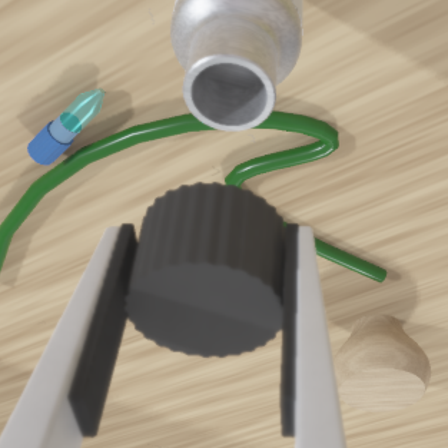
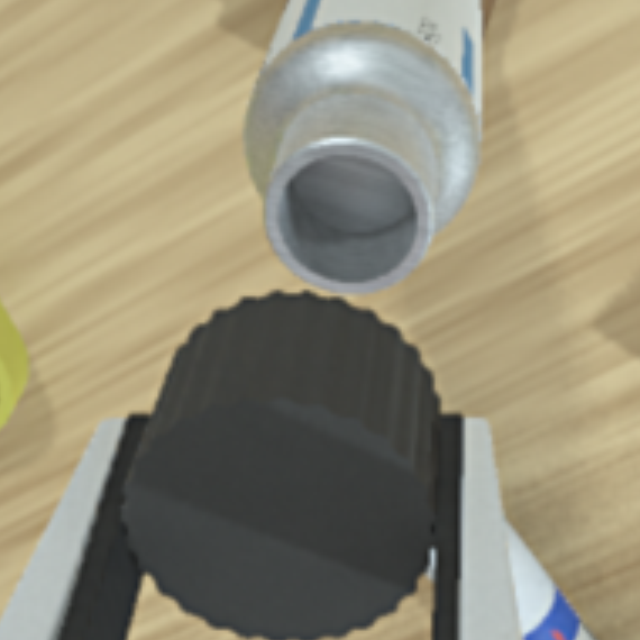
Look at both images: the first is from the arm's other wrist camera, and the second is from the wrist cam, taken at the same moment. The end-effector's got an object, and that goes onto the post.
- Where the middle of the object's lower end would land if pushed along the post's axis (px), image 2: (342, 221)
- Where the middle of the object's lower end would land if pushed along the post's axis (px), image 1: (232, 95)
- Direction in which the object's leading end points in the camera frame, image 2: [0.00, -0.57, 0.82]
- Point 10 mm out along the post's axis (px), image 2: (339, 262)
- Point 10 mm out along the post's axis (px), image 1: (225, 126)
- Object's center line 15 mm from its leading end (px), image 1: (206, 308)
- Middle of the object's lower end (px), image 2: (303, 412)
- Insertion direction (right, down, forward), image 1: [0.00, -0.74, 0.67]
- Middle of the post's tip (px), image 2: (347, 220)
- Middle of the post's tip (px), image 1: (229, 95)
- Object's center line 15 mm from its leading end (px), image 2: (281, 520)
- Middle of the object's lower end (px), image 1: (215, 234)
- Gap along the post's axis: 38.3 mm
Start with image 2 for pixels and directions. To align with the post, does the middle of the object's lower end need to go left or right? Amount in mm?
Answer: Right, 0.6 mm
